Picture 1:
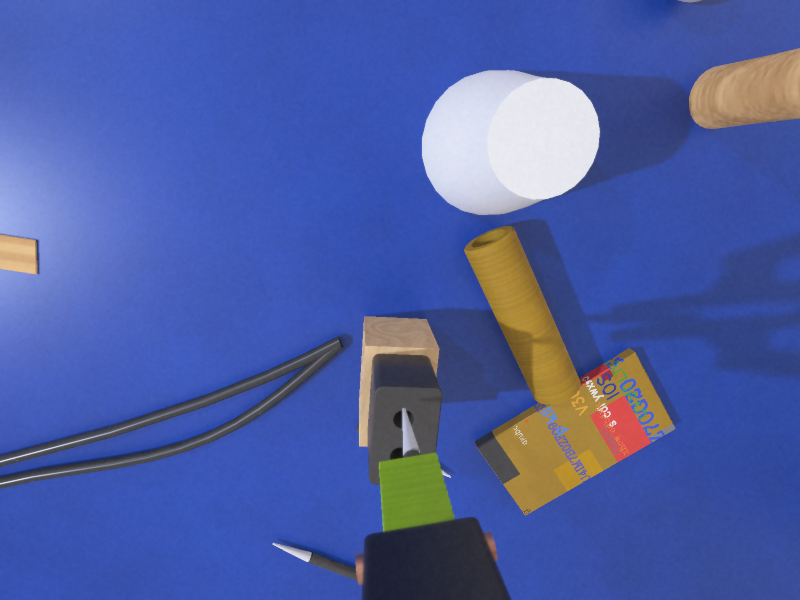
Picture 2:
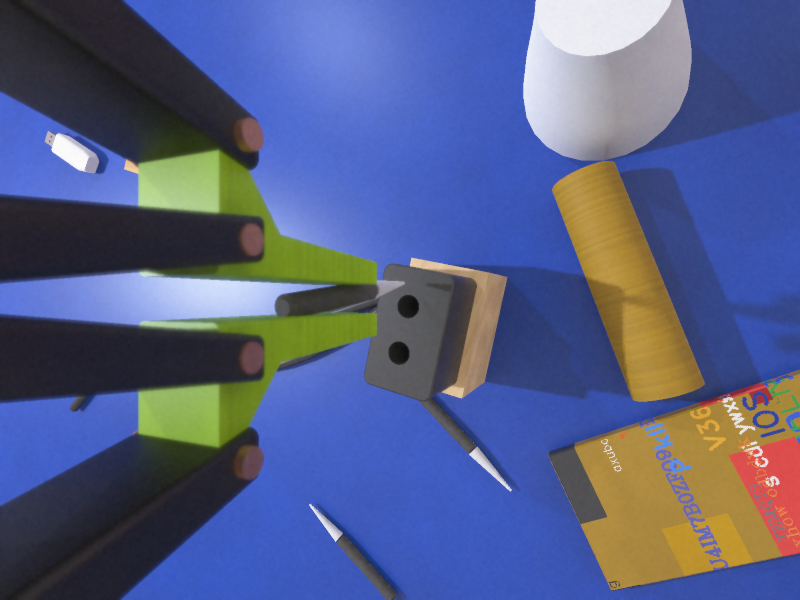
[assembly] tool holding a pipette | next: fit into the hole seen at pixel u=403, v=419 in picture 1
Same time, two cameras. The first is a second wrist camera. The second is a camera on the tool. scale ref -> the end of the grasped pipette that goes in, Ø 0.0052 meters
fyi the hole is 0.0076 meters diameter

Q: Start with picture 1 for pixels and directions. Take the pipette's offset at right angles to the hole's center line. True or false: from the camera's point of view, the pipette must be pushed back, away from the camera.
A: True
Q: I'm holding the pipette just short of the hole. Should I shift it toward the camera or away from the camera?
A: I should shift it away from the camera.
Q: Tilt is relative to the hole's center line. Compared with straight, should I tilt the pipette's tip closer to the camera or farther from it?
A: Farther from the camera.
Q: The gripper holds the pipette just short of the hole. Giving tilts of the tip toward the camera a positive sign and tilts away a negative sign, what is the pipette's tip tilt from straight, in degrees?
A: +6°
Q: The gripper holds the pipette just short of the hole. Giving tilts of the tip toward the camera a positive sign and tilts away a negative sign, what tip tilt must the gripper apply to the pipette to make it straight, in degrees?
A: -6°
